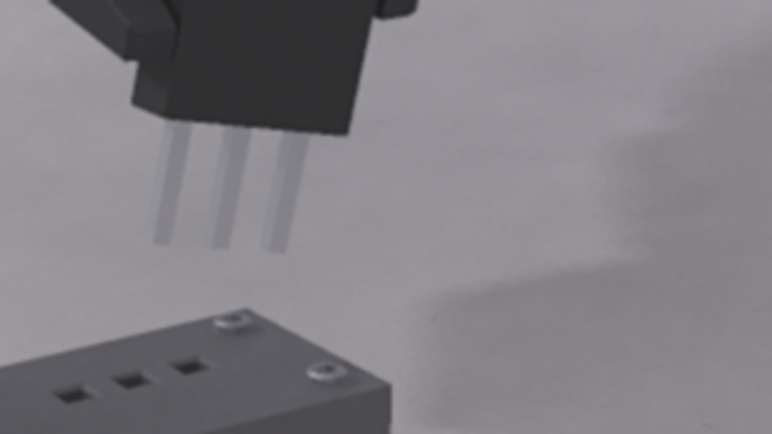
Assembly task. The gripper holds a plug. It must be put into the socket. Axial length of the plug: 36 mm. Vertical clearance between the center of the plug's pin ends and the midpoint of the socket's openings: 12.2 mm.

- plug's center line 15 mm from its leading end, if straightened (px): (213, 124)
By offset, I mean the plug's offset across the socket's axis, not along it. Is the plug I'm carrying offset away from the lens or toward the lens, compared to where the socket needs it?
It's offset away from the lens.
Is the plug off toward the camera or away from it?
away
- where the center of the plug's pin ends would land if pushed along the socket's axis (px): (216, 341)
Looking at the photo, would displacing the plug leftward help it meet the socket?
Yes
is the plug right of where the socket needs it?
yes
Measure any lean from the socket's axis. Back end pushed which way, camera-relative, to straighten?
Toward the camera.
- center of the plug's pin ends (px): (215, 246)
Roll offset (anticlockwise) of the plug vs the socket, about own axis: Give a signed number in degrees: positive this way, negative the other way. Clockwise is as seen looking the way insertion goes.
-4.0
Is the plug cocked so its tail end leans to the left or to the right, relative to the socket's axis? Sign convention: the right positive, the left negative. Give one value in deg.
11.8
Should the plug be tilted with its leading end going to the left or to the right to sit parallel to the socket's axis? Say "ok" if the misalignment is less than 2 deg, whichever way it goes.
right
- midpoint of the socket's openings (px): (134, 379)
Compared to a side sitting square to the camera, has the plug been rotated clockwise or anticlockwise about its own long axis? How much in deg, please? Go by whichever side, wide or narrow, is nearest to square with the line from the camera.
anticlockwise, 29.6 deg
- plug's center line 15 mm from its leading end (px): (239, 122)
